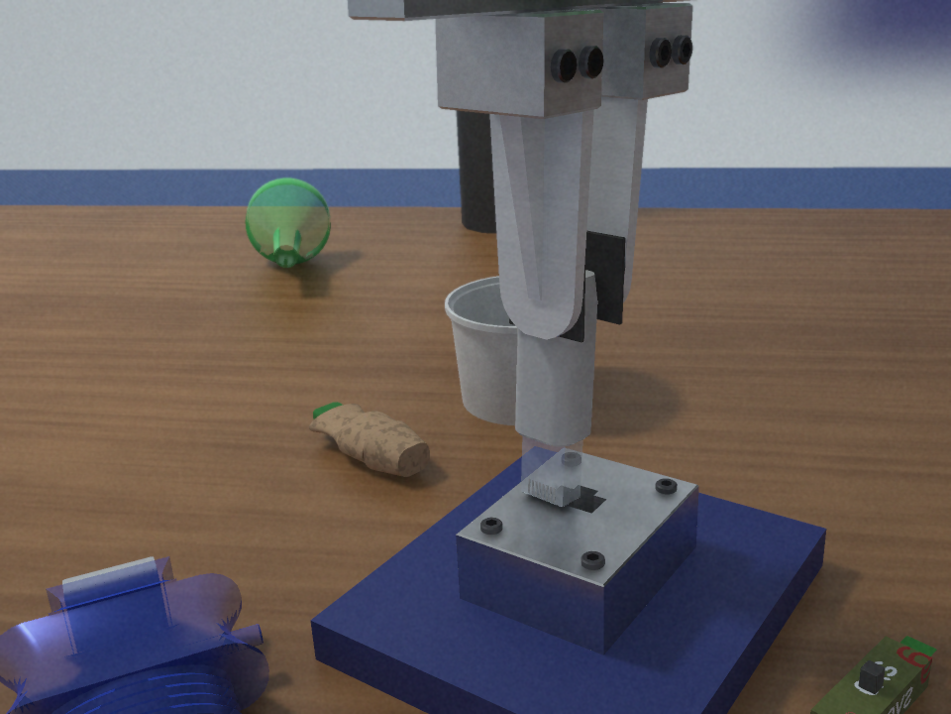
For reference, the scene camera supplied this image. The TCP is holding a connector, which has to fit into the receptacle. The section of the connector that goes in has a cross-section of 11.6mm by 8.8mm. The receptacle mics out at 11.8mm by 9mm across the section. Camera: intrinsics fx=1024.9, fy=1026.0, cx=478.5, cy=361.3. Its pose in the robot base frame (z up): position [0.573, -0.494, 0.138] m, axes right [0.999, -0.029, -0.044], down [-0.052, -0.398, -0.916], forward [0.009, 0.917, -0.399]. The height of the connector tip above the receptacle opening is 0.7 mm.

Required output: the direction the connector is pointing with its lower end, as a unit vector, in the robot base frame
[-0.06, -0.08, -1.00]

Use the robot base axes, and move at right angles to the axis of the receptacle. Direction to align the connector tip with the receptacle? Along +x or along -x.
+x

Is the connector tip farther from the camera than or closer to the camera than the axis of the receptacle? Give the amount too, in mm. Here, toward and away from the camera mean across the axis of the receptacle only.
0.6 mm farther

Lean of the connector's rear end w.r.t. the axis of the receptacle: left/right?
Right

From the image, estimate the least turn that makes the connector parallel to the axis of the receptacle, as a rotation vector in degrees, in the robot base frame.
[5, -3, 0]

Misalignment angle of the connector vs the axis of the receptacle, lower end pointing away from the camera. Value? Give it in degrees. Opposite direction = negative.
-4.8

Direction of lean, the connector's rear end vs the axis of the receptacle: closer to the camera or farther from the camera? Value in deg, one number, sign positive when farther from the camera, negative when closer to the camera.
4.8

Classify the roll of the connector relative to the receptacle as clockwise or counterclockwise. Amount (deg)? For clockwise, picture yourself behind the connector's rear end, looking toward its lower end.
6.0 deg clockwise

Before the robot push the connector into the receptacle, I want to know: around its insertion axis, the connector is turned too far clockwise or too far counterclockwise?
Too far clockwise

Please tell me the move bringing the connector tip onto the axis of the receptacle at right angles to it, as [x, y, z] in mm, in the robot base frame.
[5.6, -1.2, 0.0]

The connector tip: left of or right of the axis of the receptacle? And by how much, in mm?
5.7 mm left

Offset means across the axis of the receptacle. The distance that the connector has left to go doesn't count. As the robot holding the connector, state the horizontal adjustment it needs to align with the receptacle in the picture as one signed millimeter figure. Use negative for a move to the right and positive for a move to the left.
-5.7 mm
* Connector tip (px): [550, 494]
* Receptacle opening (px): [576, 499]
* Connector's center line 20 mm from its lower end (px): [553, 411]
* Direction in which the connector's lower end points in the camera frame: [-0.01, 0.95, 0.32]
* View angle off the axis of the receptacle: 58.8 deg
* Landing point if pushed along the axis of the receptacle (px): [550, 497]
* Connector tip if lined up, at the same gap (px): [576, 496]
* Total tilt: 5.6 deg
